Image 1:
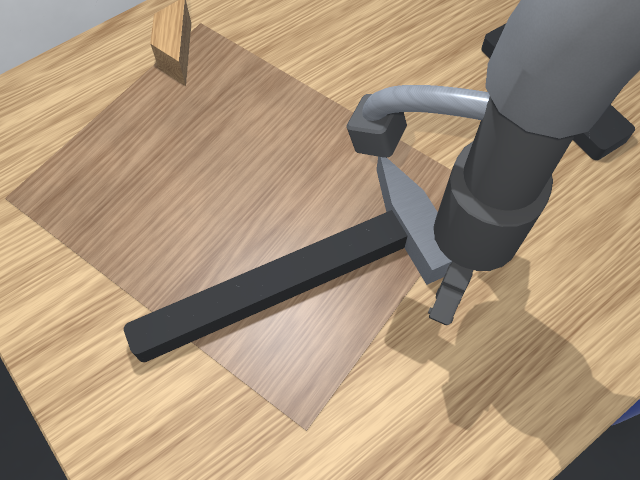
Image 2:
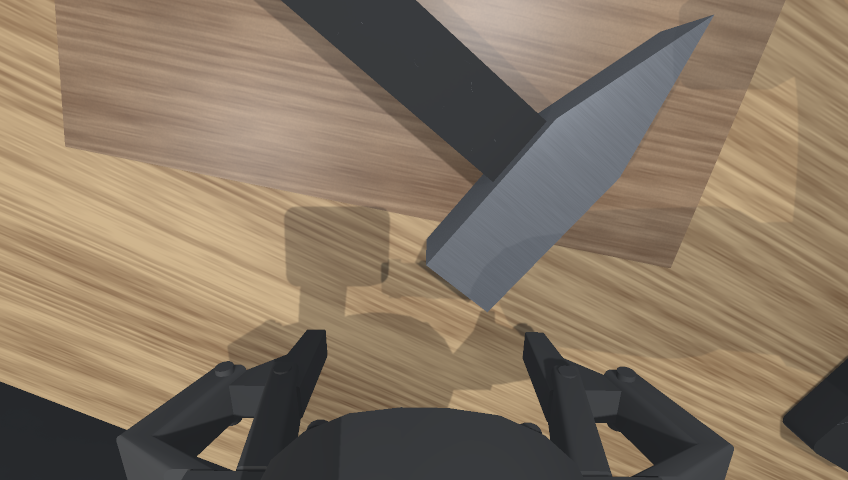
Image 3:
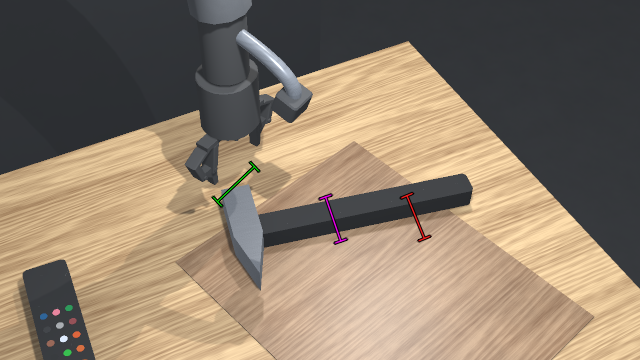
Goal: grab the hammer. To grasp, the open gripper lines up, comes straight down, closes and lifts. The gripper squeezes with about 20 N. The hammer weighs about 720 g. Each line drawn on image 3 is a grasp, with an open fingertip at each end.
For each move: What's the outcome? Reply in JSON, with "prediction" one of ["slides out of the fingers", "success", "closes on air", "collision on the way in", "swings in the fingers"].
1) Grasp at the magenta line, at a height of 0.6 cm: {"prediction": "swings in the fingers"}
